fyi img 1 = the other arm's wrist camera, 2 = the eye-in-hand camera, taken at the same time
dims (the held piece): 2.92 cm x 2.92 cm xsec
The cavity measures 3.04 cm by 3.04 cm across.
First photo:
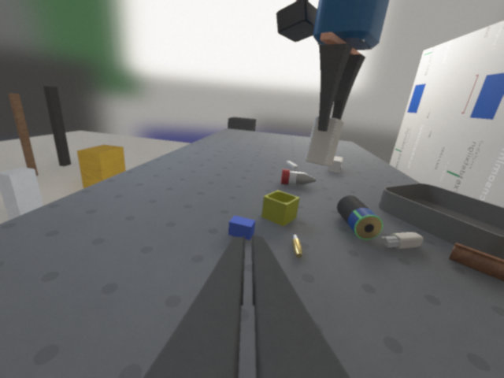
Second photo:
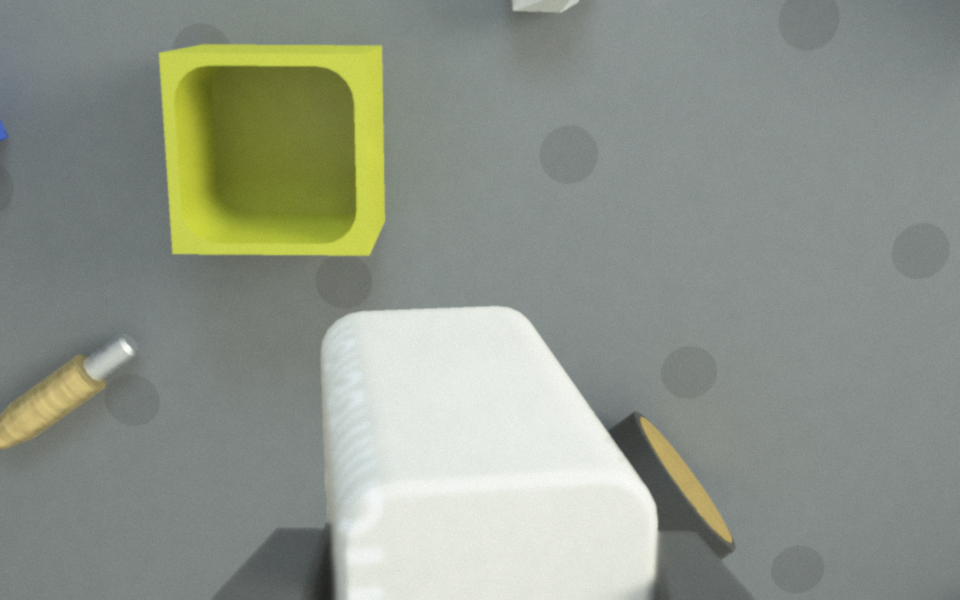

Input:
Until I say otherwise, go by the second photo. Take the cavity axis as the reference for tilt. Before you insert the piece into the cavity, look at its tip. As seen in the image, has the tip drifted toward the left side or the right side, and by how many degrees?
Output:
The left side, 10 degrees

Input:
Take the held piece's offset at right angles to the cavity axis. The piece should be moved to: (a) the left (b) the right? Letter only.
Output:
a

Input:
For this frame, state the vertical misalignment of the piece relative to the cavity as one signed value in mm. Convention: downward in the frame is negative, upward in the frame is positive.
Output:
-28.0 mm

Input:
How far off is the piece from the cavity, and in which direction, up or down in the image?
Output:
28.0 mm down

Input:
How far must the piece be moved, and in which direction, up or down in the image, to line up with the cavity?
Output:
28.0 mm up
